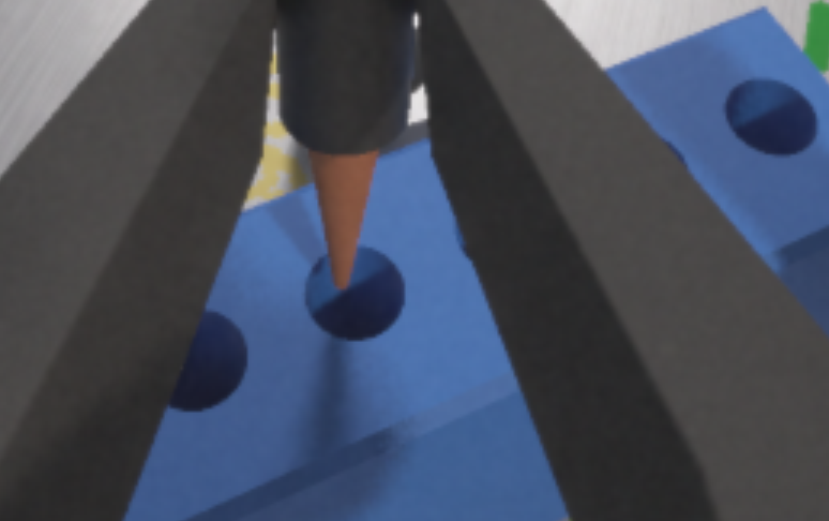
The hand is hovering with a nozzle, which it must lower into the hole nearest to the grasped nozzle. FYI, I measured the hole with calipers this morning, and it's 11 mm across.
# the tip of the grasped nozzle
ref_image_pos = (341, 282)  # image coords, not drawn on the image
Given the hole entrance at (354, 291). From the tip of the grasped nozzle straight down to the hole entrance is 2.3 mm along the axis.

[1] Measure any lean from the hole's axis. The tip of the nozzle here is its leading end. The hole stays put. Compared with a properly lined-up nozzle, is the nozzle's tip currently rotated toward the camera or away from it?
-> The tip is rotated 11° toward the camera.
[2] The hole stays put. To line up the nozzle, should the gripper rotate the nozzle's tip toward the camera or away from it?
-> Rotate the tip 11° away from the camera.
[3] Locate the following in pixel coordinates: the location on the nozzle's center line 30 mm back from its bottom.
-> (344, 74)
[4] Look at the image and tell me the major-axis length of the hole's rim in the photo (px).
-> 101 px
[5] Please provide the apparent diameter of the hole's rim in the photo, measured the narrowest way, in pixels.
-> 95 px
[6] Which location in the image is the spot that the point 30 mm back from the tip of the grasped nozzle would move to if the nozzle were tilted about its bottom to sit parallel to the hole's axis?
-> (340, 123)
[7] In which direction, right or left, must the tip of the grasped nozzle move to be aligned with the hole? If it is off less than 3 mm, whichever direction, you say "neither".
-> neither
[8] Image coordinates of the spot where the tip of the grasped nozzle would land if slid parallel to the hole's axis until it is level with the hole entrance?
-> (341, 292)
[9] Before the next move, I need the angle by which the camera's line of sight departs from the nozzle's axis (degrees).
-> 39 degrees
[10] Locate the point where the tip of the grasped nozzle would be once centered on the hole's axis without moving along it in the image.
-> (355, 281)
